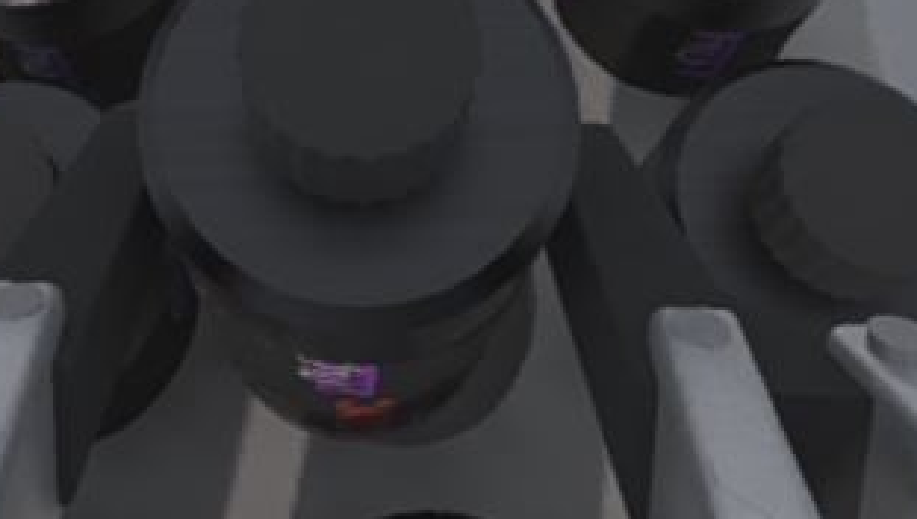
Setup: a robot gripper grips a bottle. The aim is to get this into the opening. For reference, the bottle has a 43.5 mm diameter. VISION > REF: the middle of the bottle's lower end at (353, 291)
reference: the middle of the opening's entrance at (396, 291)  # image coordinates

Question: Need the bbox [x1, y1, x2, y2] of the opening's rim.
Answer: [259, 157, 536, 446]
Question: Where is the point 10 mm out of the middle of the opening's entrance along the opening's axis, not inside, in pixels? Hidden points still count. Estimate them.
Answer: (399, 277)
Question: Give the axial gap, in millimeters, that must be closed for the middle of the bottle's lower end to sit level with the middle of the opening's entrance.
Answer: Unclear from nearly end-on: probably 0 to 8 mm. A look from the side would help.
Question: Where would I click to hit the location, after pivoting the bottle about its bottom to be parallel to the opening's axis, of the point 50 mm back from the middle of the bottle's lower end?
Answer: (356, 199)
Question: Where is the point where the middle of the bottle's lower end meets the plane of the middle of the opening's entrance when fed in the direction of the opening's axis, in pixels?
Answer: (353, 293)
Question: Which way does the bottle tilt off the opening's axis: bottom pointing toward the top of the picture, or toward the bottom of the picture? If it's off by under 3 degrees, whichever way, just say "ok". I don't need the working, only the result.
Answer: ok
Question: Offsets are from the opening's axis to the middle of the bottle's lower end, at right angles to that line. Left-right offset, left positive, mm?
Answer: 7.0 mm
